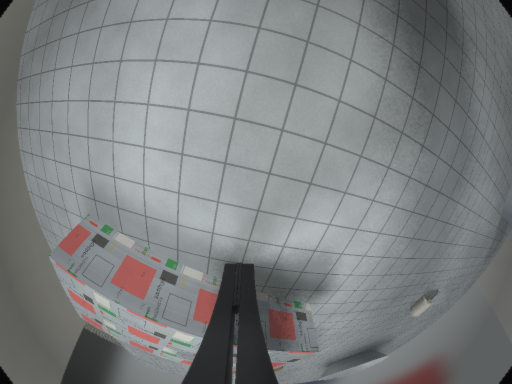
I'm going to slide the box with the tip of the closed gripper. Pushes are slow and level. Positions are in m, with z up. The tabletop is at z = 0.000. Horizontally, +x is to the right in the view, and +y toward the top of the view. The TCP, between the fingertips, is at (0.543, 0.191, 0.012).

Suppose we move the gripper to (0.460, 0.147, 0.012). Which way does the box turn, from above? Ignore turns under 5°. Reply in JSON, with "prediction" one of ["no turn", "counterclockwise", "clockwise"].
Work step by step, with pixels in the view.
The push goes from (240, 268) to (142, 293).
In the view, it goes mostly left.
The center of mass is at (179, 325). Projected to the push's height, it's at (182, 314).
The push's line passes above the center of mass.
Pushing left, above the center of mass, turns it counterclockwise.
Answer: {"prediction": "counterclockwise"}

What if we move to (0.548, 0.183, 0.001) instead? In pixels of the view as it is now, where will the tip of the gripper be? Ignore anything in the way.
(249, 263)
